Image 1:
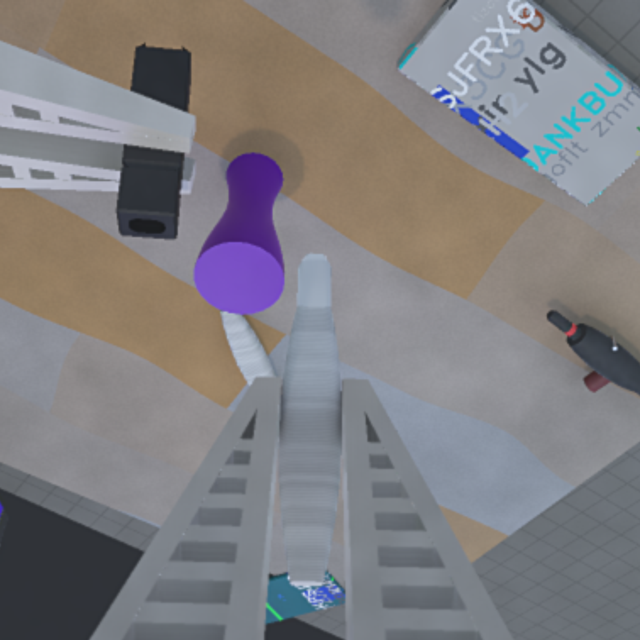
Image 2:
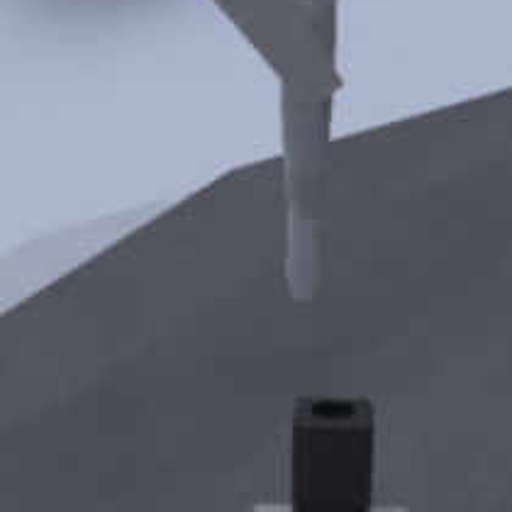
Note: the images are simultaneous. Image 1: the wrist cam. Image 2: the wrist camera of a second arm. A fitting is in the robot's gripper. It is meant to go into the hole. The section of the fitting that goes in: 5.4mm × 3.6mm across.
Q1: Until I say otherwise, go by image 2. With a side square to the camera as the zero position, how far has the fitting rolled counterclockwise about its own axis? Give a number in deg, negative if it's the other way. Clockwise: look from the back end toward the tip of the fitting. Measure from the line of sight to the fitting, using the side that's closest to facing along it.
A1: 4.1
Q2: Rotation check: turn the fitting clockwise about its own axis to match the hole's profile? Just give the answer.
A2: Yes
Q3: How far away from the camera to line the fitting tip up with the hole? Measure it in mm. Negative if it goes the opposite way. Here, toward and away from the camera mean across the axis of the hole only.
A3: -28.3
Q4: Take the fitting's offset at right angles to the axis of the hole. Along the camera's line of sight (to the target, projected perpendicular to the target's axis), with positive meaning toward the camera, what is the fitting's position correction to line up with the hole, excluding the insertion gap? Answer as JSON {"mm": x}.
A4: {"mm": 28.3}
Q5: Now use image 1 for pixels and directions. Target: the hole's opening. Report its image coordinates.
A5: (147, 226)
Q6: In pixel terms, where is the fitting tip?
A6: (315, 256)
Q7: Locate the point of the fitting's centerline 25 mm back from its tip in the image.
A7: (311, 396)
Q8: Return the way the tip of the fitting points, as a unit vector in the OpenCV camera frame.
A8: [0.02, -0.93, 0.38]
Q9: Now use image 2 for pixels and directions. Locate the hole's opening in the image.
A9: (333, 409)
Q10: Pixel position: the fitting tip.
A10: (302, 297)
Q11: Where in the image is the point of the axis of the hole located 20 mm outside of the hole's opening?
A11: (338, 210)
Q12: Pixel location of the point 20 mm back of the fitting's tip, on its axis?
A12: (305, 123)
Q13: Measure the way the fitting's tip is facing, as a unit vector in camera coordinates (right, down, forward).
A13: [-0.03, 0.94, 0.34]
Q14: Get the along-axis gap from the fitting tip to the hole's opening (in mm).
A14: 5.9
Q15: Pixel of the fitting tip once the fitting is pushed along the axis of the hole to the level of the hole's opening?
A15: (301, 345)
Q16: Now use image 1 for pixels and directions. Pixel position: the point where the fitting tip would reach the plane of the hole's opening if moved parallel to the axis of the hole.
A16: (316, 226)
